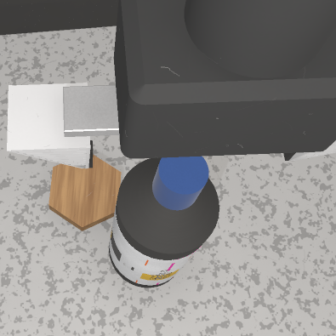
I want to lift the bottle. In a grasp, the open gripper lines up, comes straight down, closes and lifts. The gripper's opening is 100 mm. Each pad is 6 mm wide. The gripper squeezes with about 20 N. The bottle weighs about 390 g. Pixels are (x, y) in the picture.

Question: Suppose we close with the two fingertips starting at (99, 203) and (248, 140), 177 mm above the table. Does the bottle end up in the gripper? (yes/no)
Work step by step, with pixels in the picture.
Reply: Way in: clear.
The fingers overlap it by 20 mm from their tips.
Width at the pads: 26 mm
Once gripped, the pads press on it about 20° from head-on.
Weight: about 390 g
Center of mass: (157, 226), 7 mm horizontally from the middle of where it's gripped
The pads can hold that.
Answer: yes
